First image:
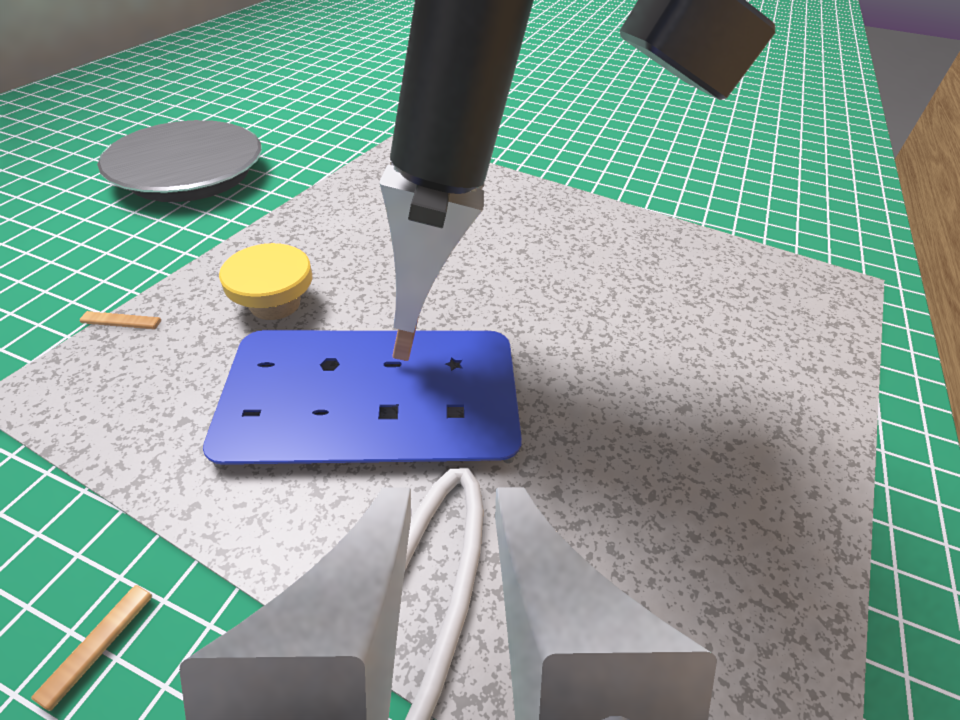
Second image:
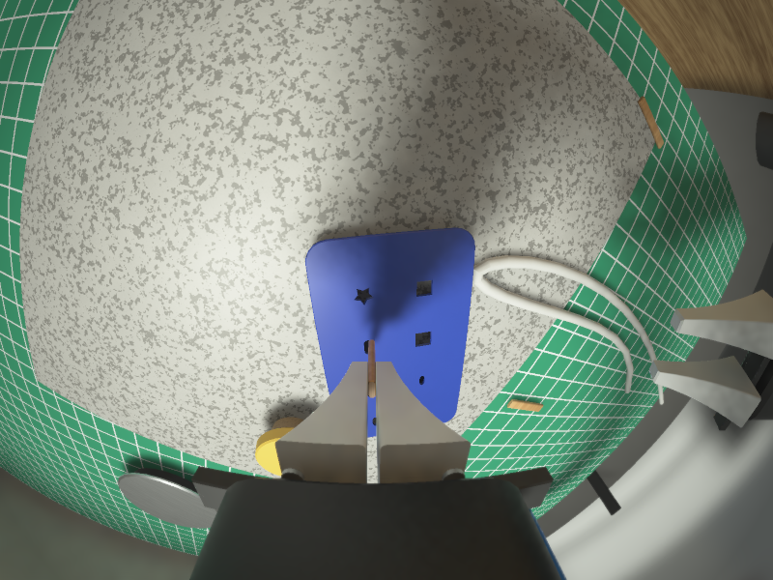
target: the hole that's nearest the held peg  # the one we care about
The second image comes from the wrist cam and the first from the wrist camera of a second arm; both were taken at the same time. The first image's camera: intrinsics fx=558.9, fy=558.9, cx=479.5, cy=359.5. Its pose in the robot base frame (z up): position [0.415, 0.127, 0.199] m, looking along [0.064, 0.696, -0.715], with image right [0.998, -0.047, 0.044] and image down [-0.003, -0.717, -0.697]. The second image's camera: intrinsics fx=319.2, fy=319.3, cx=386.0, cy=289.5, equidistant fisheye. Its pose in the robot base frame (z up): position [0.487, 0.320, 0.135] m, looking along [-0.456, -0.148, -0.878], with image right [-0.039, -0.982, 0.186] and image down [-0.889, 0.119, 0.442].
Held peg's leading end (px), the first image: x=400, y=358
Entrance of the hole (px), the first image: x=392, y=364
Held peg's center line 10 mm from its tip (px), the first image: x=404, y=341
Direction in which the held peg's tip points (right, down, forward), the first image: [-0.25, 0.77, 0.59]
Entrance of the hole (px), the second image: x=368, y=347
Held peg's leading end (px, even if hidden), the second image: x=371, y=346
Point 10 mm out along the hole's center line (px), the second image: x=371, y=359
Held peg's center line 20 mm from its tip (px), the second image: x=371, y=366
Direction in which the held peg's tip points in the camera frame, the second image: [-0.04, -0.25, 0.97]
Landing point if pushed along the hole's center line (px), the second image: x=370, y=340
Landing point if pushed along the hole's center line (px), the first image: x=401, y=366
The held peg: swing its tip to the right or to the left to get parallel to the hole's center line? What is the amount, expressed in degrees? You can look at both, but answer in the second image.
5.9° left
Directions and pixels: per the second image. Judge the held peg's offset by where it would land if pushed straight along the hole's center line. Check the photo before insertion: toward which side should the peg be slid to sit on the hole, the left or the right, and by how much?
The left, 1.8 mm
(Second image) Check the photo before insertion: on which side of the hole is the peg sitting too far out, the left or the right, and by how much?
The right, 1.8 mm
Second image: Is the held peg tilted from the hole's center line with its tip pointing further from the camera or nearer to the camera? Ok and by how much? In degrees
13.4° further
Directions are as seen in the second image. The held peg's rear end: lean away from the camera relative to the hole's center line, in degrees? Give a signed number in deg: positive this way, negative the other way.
-13.4
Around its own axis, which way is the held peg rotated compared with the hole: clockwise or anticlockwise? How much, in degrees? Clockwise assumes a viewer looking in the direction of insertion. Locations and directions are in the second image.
5.1° clockwise
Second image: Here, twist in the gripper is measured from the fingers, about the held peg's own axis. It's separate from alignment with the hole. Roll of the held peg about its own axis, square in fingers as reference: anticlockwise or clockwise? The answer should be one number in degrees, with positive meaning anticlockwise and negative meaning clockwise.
0.0
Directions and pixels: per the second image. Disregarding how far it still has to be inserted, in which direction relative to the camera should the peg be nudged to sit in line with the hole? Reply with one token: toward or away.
away
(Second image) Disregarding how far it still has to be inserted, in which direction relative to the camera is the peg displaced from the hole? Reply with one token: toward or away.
toward
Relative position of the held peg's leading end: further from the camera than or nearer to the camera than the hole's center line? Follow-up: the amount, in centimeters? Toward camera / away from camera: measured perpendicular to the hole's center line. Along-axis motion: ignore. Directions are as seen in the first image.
0.18 cm nearer
